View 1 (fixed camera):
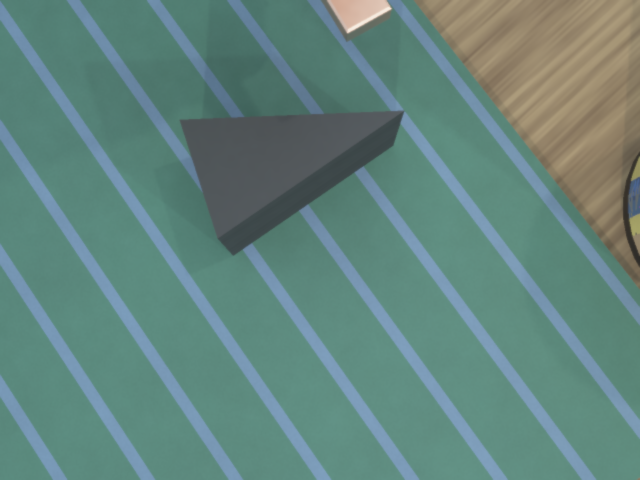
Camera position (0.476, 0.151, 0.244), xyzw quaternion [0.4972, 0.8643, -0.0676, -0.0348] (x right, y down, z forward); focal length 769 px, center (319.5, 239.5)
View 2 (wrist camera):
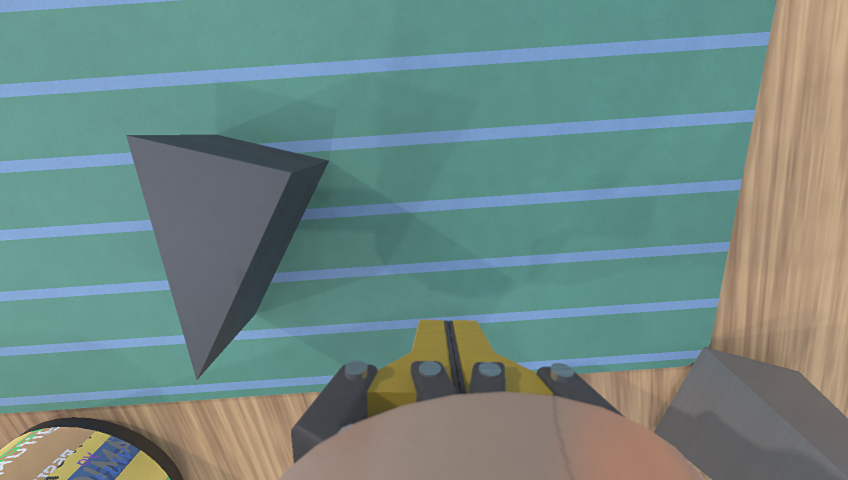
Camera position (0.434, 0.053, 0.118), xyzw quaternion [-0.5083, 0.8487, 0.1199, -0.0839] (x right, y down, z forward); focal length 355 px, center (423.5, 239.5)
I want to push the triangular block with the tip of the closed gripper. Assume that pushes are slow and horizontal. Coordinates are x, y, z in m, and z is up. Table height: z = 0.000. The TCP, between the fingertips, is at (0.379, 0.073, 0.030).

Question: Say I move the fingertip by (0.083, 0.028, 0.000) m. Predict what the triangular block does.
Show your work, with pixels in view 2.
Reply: The push goes from (446, 345) to (176, 123).
In view 2, it goes mostly left.
The center of mass is at (241, 221). Projected to the push's height, it's at (219, 232).
The push's line passes above the center of mass.
Pushing left, above the center of mass, turns it counterclockwise.
Answer: It slides, and turns counterclockwise by about 55° (seen from above).
